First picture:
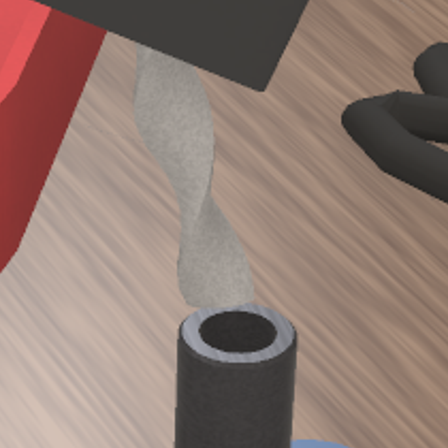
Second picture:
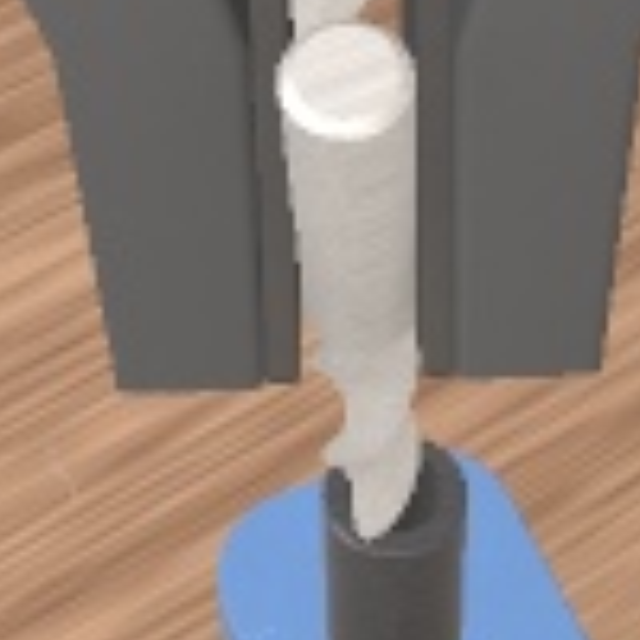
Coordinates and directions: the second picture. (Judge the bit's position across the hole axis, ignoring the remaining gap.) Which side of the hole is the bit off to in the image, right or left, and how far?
Left, 1.6 mm
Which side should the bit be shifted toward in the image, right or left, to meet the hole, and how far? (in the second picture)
Right, 1.6 mm
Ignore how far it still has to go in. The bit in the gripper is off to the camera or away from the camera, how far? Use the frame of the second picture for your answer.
To the camera, 2.0 mm.
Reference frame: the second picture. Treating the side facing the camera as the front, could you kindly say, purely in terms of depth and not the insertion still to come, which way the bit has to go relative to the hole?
Toward the back
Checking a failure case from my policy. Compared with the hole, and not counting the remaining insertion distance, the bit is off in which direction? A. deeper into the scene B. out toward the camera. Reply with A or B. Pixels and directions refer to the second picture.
B
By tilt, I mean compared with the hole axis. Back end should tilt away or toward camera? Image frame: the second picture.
away
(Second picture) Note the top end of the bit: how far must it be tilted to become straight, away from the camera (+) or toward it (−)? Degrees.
14.8°
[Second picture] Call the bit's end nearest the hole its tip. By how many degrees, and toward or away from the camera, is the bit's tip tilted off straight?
14.8 degrees, away from the camera.
